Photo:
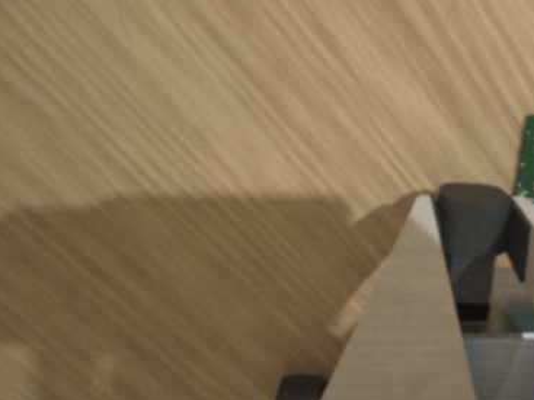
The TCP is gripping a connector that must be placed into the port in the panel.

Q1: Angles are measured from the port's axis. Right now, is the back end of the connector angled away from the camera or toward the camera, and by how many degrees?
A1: Away from the camera, 4 degrees
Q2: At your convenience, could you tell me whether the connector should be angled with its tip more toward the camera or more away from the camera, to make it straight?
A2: Away
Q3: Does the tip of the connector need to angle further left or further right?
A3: Further right
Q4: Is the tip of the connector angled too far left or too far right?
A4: Too far left
